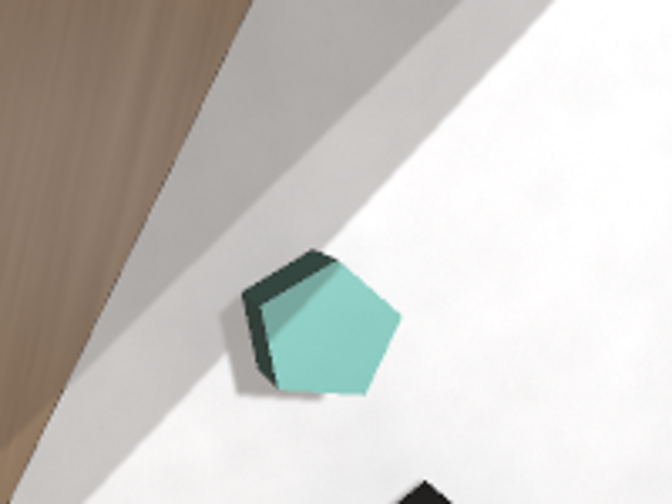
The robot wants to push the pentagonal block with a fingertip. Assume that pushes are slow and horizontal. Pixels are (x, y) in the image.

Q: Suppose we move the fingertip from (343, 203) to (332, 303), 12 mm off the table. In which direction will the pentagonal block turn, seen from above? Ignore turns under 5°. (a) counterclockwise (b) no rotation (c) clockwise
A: b
